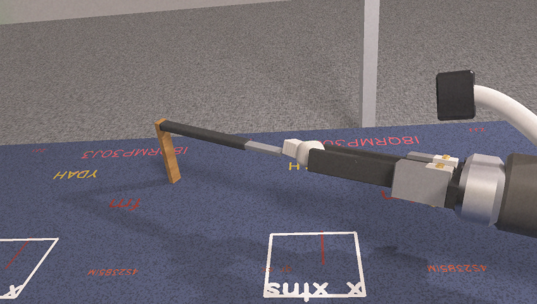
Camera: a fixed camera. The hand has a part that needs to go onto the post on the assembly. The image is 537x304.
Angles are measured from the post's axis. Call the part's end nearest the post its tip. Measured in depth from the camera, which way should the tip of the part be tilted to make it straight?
Toward the camera

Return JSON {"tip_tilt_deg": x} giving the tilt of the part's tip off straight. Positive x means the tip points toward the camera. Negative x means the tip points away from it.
{"tip_tilt_deg": -8}

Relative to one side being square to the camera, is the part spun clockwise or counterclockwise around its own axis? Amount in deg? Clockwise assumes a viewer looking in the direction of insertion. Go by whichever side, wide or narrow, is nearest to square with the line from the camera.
counterclockwise, 16°

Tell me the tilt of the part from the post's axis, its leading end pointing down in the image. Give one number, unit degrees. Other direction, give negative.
-6

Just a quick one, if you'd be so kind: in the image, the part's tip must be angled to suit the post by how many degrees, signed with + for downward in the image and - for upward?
+6°

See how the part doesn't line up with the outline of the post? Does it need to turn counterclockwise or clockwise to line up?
counterclockwise

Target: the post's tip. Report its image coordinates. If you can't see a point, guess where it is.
(282, 152)

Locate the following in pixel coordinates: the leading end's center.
(288, 146)

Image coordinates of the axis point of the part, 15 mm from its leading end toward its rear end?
(302, 151)

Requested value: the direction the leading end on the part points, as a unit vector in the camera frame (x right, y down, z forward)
[-0.74, -0.29, 0.61]

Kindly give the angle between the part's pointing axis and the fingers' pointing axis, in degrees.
14°

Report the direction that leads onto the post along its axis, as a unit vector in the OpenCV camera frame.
[-0.85, -0.20, 0.49]

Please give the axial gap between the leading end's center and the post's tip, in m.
0.0036 m

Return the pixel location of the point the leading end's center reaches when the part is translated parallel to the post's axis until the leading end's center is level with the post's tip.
(285, 145)

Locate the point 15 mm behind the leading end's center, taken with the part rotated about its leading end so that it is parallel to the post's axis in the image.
(304, 149)

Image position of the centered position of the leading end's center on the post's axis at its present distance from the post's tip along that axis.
(285, 153)
